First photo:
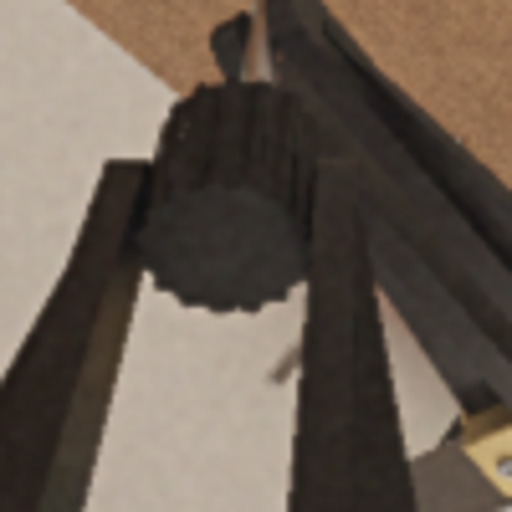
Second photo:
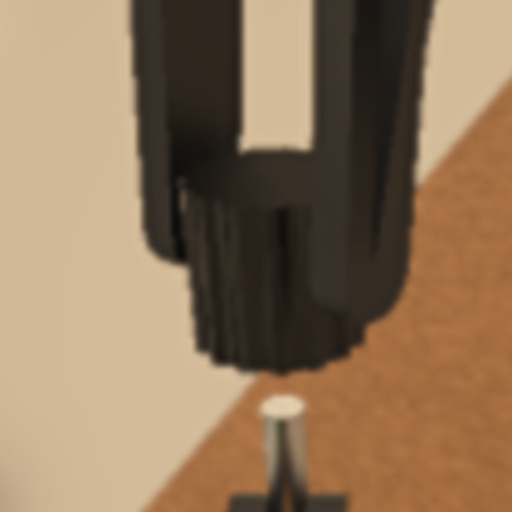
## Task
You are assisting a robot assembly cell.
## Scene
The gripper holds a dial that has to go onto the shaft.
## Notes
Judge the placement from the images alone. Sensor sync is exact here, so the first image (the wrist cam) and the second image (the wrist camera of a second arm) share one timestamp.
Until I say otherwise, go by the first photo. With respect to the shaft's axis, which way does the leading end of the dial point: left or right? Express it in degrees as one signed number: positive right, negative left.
0

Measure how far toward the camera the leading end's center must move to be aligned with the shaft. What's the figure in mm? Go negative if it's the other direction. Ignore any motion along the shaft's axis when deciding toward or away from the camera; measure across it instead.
-1.4

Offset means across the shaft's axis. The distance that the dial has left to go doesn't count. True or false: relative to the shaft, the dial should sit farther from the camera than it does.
True
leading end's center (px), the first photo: [241, 141]
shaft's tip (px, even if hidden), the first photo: [255, 108]
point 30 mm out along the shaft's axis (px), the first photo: [234, 266]
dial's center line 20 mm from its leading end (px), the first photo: [225, 249]
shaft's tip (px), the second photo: [282, 406]
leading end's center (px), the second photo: [281, 334]
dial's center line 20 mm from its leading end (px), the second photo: [271, 179]
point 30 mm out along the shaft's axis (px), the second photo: [268, 177]
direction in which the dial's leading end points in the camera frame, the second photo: [0.00, 0.89, 0.46]
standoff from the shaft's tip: 9.0 mm
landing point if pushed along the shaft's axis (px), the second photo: [285, 398]
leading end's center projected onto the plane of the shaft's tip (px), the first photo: [247, 99]
